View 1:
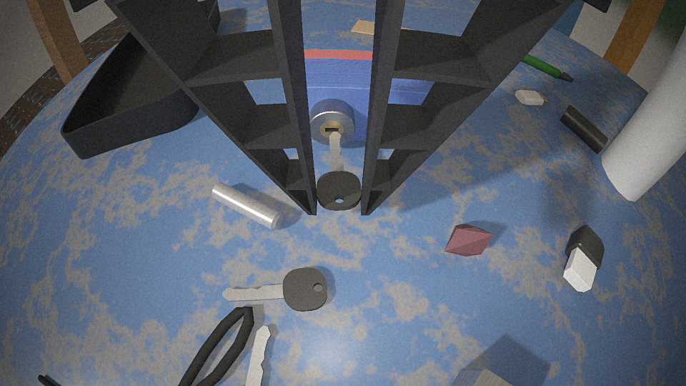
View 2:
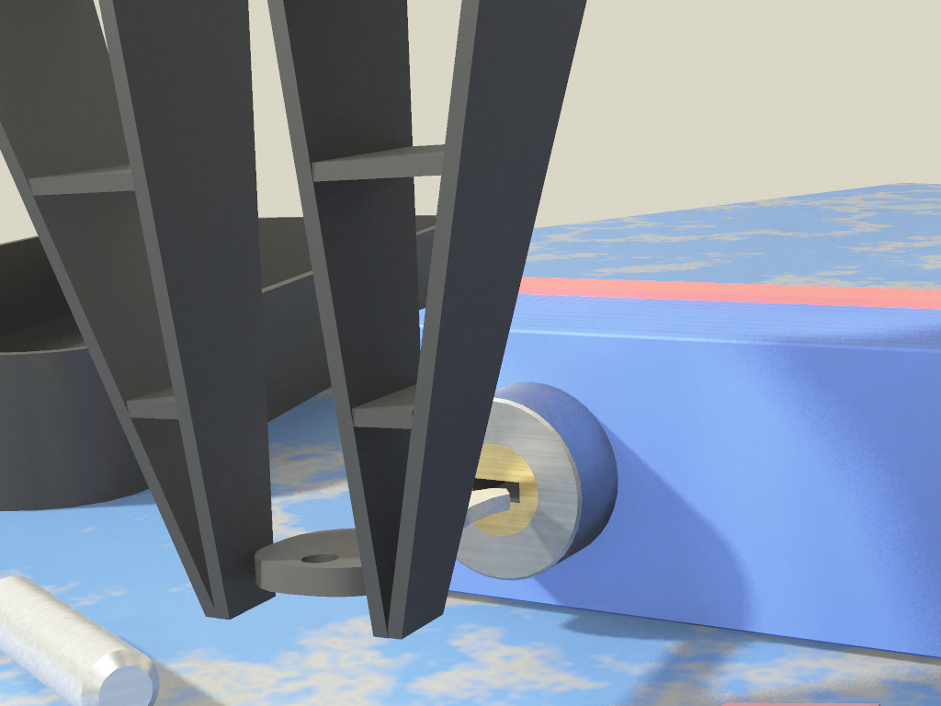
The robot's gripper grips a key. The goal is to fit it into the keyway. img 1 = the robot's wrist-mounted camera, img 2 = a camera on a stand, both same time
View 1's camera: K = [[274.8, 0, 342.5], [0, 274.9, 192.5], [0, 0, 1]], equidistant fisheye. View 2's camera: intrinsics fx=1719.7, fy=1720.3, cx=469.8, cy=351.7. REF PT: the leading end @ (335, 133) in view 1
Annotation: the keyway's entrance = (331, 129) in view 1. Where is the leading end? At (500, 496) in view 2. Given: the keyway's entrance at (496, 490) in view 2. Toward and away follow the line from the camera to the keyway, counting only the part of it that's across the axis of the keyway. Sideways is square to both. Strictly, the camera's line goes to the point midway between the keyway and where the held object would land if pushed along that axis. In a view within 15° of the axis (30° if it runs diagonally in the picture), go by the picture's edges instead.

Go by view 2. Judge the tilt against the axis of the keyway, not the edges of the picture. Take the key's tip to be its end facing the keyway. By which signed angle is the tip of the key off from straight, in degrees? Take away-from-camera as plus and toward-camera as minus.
+3°
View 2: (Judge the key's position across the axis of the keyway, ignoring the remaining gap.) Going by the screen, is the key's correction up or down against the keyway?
The correction is up on the screen.
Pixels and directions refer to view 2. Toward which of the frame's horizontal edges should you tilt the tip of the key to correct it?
Toward the top edge
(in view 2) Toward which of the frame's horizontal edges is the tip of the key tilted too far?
Toward the bottom edge
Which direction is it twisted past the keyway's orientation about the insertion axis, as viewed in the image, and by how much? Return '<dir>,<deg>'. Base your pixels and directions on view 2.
counterclockwise,2
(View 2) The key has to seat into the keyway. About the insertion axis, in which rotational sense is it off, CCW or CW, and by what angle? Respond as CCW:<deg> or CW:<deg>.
CCW:2
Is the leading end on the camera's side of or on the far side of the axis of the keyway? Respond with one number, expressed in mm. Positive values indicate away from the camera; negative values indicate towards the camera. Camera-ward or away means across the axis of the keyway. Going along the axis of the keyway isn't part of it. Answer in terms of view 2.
-1.6
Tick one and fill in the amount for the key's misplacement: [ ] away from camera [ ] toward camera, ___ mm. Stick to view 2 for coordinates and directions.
Toward camera, 1.6 mm
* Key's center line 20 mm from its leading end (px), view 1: (337, 161)
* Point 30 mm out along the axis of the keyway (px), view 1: (331, 176)
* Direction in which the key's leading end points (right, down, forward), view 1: [-0.06, -0.80, 0.60]
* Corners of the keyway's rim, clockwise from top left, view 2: (472, 477), (519, 482), (520, 503), (473, 498)
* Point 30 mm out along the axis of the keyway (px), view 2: (368, 552)
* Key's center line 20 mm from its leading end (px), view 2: (422, 529)
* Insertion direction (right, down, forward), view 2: [0.50, -0.17, 0.85]
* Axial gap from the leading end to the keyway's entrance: 2.3 mm
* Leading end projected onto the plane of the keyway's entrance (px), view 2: (508, 491)
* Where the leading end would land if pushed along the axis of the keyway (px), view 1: (335, 130)
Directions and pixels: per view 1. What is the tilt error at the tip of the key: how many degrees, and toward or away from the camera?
3° away from the camera
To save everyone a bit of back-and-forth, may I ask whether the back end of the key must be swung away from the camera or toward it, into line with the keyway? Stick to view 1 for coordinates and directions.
Away
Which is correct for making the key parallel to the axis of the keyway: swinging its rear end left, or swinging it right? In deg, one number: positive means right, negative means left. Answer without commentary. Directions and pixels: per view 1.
-2
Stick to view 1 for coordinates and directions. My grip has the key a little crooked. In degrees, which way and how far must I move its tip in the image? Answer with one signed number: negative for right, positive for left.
-2°
